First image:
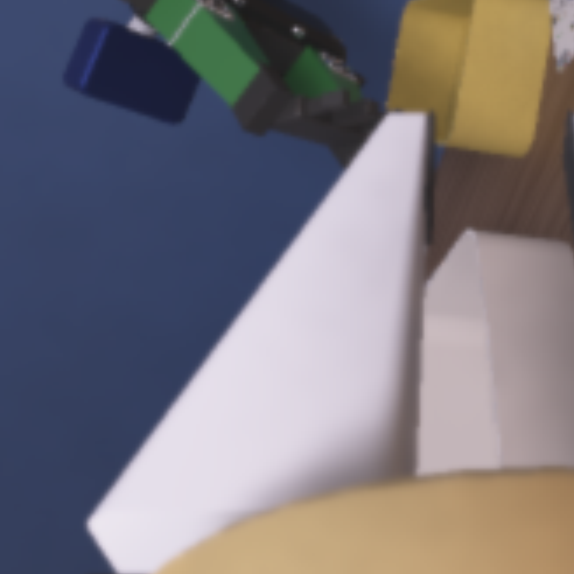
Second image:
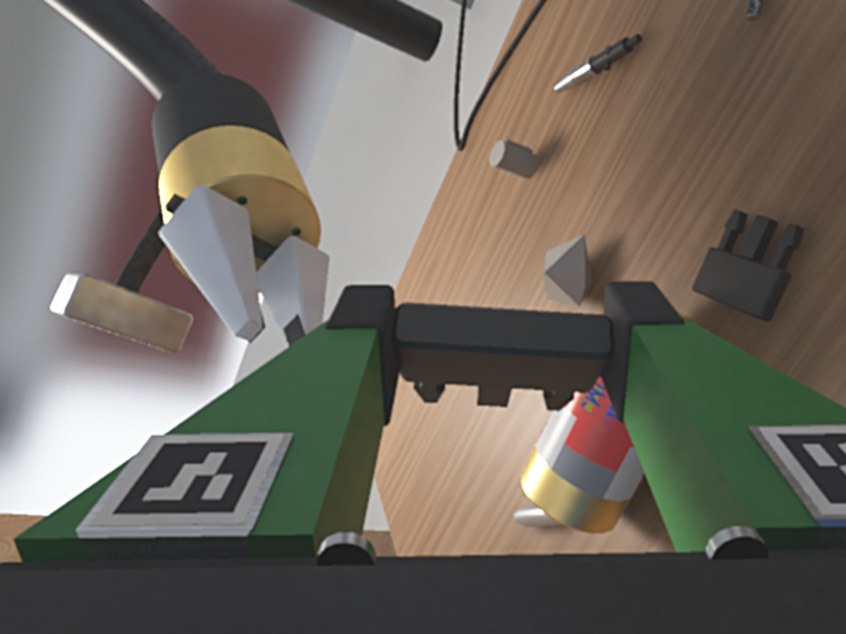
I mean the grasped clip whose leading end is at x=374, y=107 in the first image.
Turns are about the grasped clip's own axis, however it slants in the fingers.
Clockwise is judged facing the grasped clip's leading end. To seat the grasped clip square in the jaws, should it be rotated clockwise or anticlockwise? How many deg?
clockwise, 4.2 degrees
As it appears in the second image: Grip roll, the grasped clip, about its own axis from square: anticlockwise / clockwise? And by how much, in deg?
clockwise, 4.2 degrees
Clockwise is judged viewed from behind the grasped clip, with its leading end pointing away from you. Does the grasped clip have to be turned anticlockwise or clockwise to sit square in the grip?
anticlockwise
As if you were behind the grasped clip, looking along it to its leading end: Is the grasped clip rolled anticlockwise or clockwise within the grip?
clockwise
